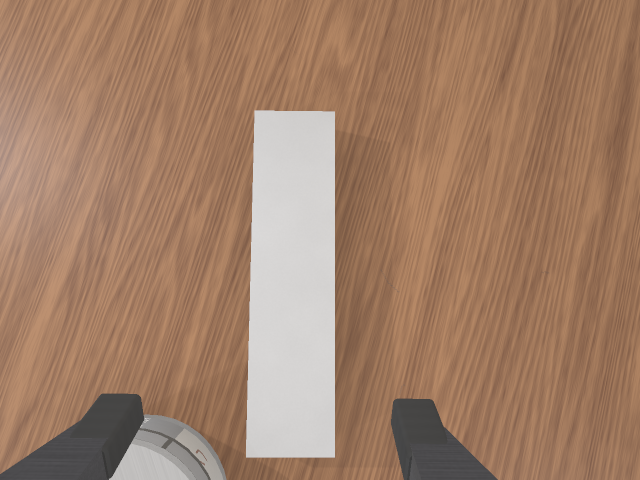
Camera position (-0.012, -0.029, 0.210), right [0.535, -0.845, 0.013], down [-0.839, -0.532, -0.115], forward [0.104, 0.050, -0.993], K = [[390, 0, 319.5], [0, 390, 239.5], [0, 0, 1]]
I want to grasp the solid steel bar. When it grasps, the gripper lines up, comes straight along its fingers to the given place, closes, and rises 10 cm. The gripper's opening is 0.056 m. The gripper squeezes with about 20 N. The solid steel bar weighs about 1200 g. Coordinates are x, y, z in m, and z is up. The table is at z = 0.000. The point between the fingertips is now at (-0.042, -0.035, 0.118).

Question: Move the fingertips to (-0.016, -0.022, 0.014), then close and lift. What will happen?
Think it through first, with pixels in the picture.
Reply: Open fingertips: (242, 282) and (354, 285)
Their height above the table: 0.014 m
Way in: clear.
The fingers overlap it by 0.011 m from their tips.
Width at the pads: 0.040 m
Once gripped, the pads press on it head-on.
Weight: about 1200 g
Center of mass: (293, 275)
The pads can hold that.
Answer: It's held firmly, and lifts cleanly.

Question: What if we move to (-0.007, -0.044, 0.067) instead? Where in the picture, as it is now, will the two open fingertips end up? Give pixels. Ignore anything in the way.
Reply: (280, 292) and (434, 295)

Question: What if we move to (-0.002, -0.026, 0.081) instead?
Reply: (238, 251) and (407, 255)

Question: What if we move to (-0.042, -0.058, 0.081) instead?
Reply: (253, 410) and (430, 413)

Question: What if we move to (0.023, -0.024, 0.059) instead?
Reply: (281, 199) and (423, 202)
